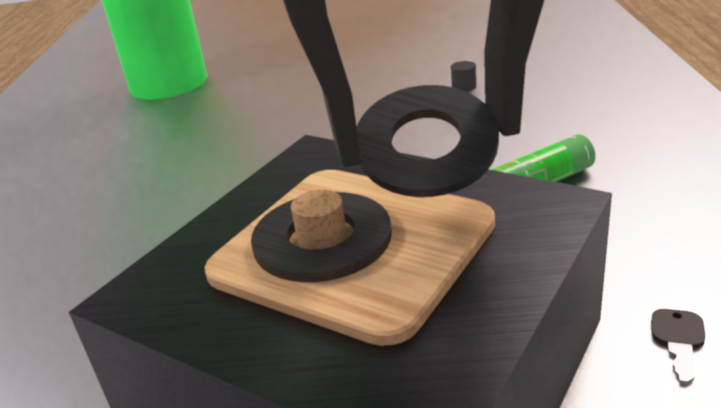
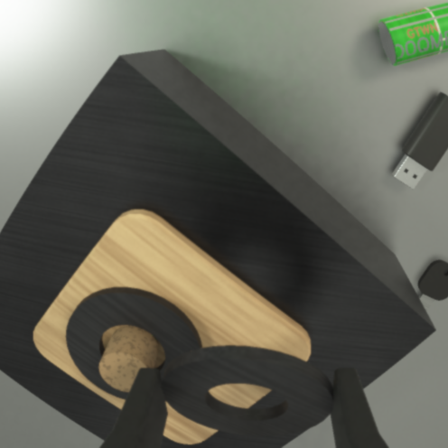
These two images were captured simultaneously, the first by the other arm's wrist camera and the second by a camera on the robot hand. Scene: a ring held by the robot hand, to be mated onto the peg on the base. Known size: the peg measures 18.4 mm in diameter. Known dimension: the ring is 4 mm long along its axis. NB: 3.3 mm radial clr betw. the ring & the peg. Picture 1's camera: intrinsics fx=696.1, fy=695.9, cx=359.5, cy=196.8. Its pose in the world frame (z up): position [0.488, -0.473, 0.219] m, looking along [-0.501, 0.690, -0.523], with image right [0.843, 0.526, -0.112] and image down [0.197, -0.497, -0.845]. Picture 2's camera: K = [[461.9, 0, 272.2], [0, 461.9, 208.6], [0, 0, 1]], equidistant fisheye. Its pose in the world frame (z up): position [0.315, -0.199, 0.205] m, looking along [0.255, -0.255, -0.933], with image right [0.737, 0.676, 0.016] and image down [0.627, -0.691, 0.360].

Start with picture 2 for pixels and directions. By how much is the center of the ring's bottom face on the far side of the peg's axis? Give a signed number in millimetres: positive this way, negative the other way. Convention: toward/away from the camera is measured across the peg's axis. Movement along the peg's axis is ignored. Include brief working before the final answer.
Picture 2: leading end at (247, 390), peg at (124, 373)
Picture 1: leading end at (426, 142), peg at (316, 202)
Let g be the gap along the axis, d the offset away from picture 2's camera, and s the offset to the right in picture 2
s ≈ 40.2 mm
In picture 2 it looks -7.7 mm out along the axis: 0.7 g + 0.7 d - 0.12 s = -7.7
In picture 1 it looks 14.9 mm out along the axis: 0.85 g - 0.51 d - 0.11 s = 14.9
Solving: g = 12.7 mm, d = -16.8 mm
So: -16.8
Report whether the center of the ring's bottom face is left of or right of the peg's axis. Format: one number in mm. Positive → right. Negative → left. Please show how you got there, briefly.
Leading end at (247, 390), peg at (124, 373)
Gap along the axis ≈ 12.8 mm
Pushed straight on, it lands at (248, 364)
Its miss has a component of 120.5 px right
Scale that way ≈ 3.0 px/mm
Offset = 120.5 / 3.0 = 40.2 mm
So: 40.2
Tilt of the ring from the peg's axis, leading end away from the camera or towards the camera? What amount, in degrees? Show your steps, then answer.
Leading end at (247, 390)
10 mm back along its center line: (244, 420)
If it were straight, that would be at (246, 414)
The difference has a component of 7.6 px away from the camera
At about 2.33 px/mm, that's 7.6 / 2.33 = 3.3 mm
Its rear end leans asin(3.3 / 10) = 19° that way, so its leading end points towards the camera
So: 19° towards
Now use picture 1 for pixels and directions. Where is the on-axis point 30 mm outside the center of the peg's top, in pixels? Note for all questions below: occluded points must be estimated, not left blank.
(303, 128)
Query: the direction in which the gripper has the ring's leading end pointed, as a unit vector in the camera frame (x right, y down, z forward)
[0.13, 0.63, 0.77]
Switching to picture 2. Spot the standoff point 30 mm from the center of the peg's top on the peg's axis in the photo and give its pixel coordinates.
(101, 437)
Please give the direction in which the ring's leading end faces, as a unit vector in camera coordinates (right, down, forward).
[0.07, -0.63, 0.77]
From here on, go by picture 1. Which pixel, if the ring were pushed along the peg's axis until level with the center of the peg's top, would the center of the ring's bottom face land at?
(428, 172)
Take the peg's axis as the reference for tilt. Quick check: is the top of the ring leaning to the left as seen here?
Yes.
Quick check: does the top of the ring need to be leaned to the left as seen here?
No.
